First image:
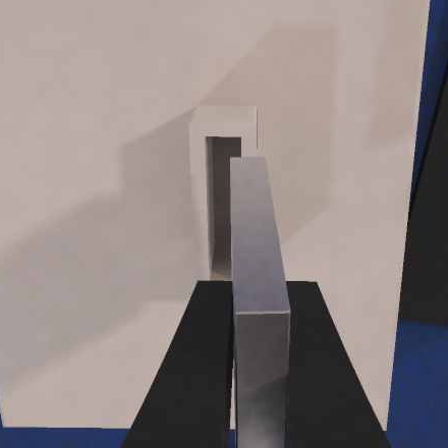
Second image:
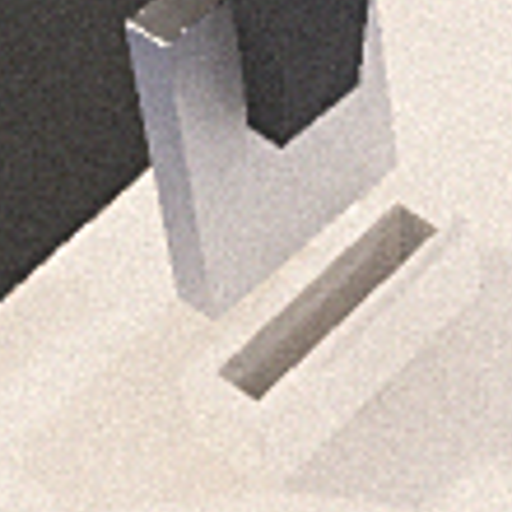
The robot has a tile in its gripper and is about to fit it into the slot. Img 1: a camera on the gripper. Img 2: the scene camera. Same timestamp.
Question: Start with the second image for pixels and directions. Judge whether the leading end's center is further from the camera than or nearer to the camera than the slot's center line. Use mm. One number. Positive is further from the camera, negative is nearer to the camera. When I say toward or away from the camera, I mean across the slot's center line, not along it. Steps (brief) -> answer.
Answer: The second image: leading end at [289, 231], slot at [328, 300]
The first image: leading end at [247, 234], slot at [224, 213]
Let g be the gap along the axis, d the offset away from the second image's camera, and s the offset to the right in the second image
s ≈ -2.9 mm
In the second image it looks 8.8 mm out along the axis: 0.6 g + 0.8 d = 8.8
In the first image it looks 4.8 mm across the axis (right is positive): 0.86 d - 0.51 s = 4.8
Solving: g = 9.5 mm, d = 3.9 mm
So: 3.9

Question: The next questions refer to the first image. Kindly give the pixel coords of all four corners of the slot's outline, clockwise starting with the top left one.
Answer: [205, 136], [241, 136], [242, 283], [209, 283]

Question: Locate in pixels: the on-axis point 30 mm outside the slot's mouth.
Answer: [214, 288]

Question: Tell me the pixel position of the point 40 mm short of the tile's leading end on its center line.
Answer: [259, 384]

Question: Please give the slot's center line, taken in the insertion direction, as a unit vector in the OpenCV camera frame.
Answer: [0.01, -0.38, 0.93]

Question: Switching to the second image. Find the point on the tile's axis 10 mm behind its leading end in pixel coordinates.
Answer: [280, 174]

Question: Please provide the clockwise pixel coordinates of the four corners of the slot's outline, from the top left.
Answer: [214, 372], [397, 201], [439, 229], [257, 402]

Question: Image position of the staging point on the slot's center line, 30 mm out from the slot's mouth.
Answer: [298, 145]

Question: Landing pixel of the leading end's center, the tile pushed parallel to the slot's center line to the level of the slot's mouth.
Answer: [299, 279]

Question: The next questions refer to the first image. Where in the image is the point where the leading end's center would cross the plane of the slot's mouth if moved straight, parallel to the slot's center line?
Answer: [248, 214]
